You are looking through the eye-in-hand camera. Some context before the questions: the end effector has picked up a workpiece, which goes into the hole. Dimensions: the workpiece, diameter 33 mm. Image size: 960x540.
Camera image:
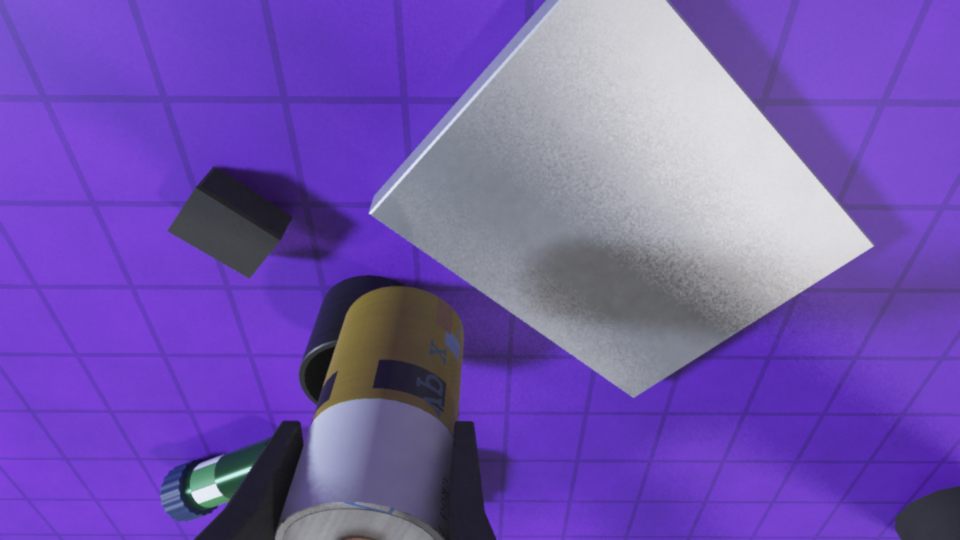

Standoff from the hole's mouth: 10.7 mm
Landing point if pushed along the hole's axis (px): [408, 307]
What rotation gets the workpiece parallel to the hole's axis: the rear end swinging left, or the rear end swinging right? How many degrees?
1° right
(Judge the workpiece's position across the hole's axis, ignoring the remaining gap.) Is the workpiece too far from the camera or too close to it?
Too close to the camera, by 36.2 mm.
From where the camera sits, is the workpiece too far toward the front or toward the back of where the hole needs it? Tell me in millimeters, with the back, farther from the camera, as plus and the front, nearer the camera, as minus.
-36.2 mm
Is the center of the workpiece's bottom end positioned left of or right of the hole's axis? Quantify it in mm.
10.2 mm right
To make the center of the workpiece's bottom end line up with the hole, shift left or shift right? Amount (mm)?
10.2 mm left
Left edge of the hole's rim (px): [304, 374]
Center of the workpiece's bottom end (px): [404, 332]
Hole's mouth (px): [359, 383]
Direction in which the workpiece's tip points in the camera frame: [0.03, -0.60, 0.80]
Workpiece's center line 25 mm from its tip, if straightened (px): [393, 403]
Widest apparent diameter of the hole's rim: 110 px
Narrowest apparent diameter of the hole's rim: 73 px
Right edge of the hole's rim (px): [412, 392]
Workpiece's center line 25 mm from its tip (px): [390, 403]
